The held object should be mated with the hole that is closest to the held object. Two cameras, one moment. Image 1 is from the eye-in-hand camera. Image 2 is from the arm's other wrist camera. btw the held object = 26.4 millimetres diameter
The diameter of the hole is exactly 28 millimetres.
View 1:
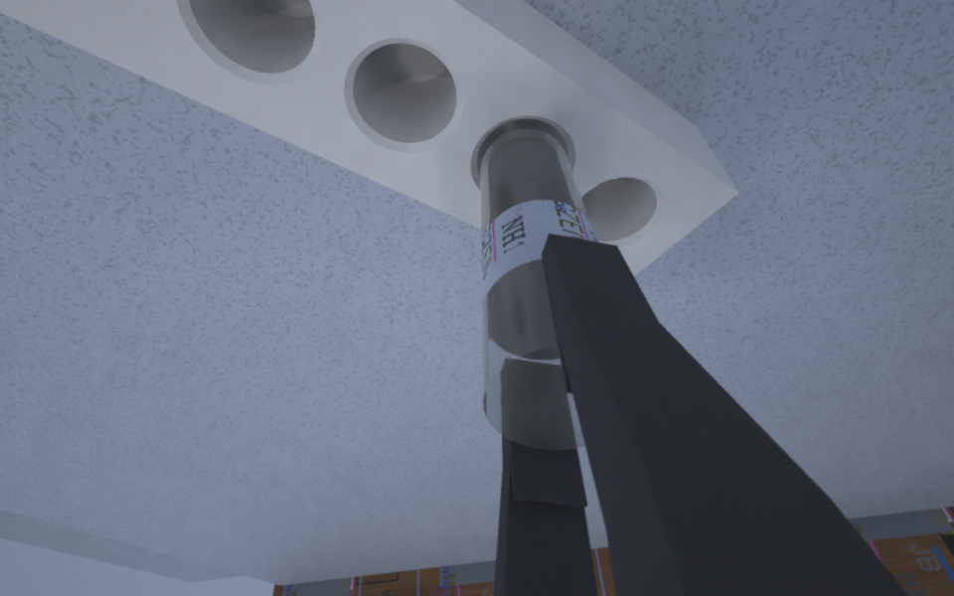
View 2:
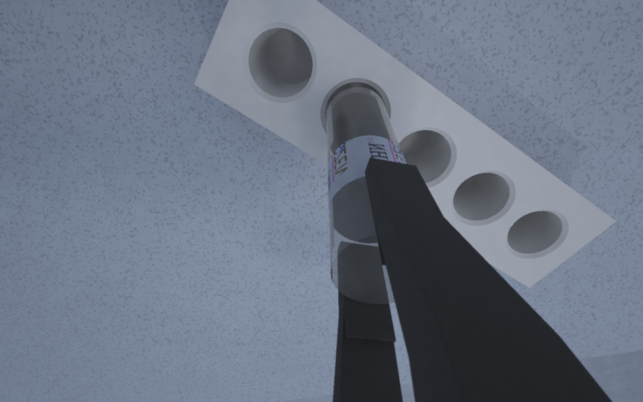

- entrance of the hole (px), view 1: (522, 164)
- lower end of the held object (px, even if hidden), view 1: (523, 170)
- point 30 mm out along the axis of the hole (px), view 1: (534, 231)
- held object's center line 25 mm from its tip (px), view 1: (531, 211)
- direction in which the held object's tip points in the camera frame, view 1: [0.00, -0.63, 0.77]
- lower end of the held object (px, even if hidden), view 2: (355, 115)
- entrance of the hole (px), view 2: (355, 115)
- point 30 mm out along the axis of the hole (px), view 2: (359, 134)
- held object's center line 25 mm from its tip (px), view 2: (361, 143)
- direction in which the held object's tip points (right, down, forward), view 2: [0.00, -0.63, 0.77]
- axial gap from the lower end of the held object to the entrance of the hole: 3 mm
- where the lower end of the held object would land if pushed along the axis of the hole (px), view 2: (355, 114)
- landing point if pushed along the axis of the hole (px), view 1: (523, 165)
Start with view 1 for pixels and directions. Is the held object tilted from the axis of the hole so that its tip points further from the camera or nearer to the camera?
further
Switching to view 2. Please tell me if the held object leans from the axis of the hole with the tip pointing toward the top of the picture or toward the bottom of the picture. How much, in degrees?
11 deg up
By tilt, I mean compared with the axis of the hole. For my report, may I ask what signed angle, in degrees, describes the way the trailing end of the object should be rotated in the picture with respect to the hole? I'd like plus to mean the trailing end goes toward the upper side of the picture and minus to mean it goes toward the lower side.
+11°
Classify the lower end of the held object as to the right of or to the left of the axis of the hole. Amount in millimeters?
0 mm
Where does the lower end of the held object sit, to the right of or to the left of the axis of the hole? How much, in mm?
0 mm
